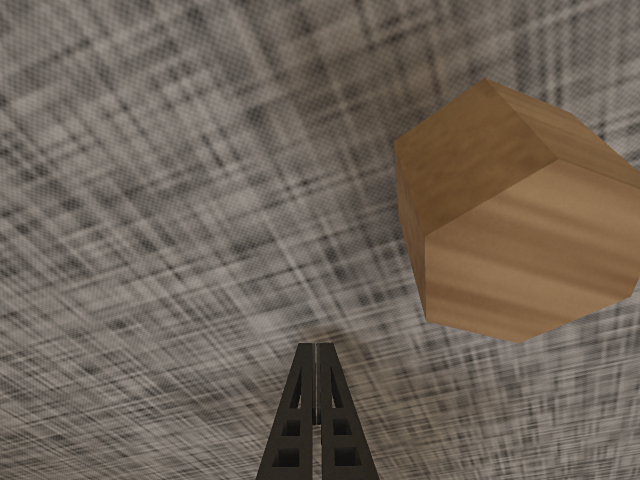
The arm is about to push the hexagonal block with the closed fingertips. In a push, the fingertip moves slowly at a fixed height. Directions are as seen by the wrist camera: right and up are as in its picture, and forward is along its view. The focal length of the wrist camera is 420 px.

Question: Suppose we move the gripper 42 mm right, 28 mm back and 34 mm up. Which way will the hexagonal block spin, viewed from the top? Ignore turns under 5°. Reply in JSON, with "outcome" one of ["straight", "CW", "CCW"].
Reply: {"outcome": "CCW"}

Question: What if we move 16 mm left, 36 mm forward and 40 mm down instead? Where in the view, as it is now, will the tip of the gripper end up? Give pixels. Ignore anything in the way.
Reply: (274, 432)

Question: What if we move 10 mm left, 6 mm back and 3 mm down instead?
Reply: (280, 370)

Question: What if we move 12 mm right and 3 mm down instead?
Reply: (357, 362)
